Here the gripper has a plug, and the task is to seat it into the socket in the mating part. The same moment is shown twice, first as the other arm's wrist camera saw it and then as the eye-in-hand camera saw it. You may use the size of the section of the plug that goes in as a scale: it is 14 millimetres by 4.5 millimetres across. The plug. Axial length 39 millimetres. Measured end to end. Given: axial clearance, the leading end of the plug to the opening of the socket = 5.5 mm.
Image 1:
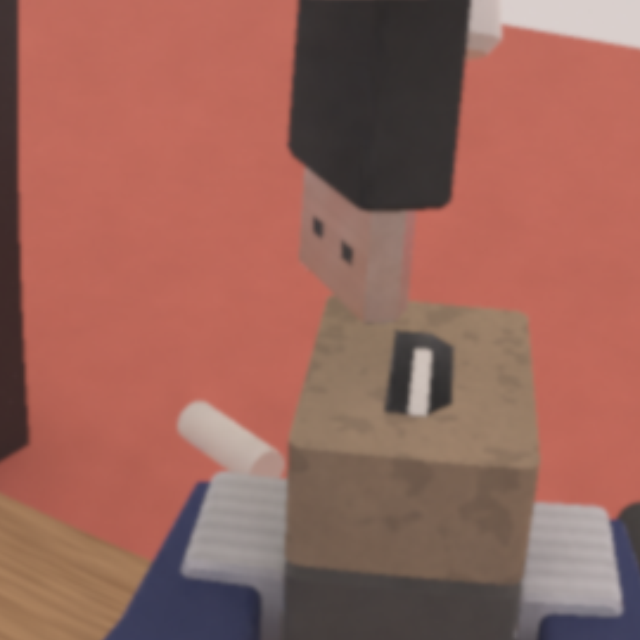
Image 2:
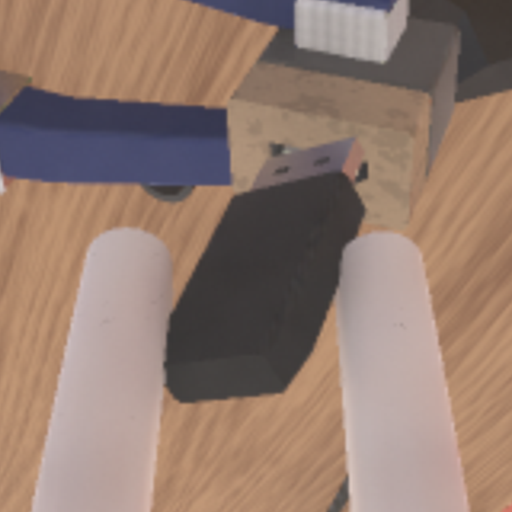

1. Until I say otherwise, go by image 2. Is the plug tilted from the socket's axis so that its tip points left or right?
left

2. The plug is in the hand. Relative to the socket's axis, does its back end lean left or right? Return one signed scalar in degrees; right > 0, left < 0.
2.8

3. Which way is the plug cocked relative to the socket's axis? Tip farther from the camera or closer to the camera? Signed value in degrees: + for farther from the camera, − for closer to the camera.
1.1

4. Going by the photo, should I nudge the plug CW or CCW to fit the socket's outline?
Nudge it 26.9° CW.

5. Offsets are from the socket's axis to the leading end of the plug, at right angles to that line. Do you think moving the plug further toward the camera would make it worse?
Yes

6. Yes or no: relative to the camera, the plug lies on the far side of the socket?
No
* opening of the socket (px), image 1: [421, 371]
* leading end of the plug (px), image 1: [355, 290]
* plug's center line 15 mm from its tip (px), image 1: [370, 102]
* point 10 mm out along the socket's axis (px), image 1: [432, 253]
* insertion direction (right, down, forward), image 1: [-0.10, 0.96, 0.24]
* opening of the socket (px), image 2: [318, 165]
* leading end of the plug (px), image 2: [317, 159]
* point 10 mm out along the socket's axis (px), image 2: [294, 210]
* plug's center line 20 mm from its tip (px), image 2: [272, 260]
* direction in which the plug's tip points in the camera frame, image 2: [0.31, -0.60, 0.74]
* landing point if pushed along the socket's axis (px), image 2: [330, 136]
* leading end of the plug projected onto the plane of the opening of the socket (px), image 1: [351, 354]
